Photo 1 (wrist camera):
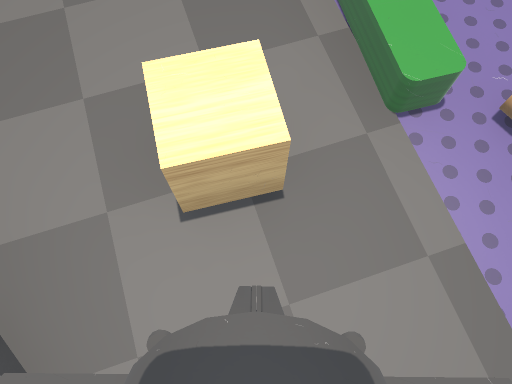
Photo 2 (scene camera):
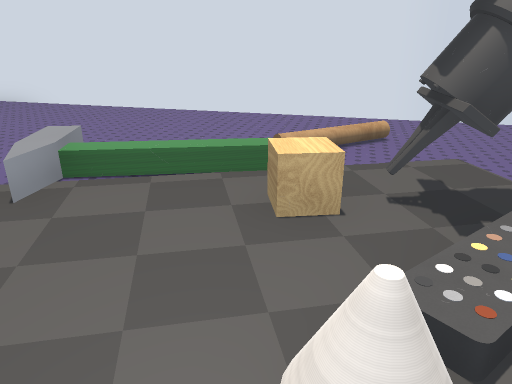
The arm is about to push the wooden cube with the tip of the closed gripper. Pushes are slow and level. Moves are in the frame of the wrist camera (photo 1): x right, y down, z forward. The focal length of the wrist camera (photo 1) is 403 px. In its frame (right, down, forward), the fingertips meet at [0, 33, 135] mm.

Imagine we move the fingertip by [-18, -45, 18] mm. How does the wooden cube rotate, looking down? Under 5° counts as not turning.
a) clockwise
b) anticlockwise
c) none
a
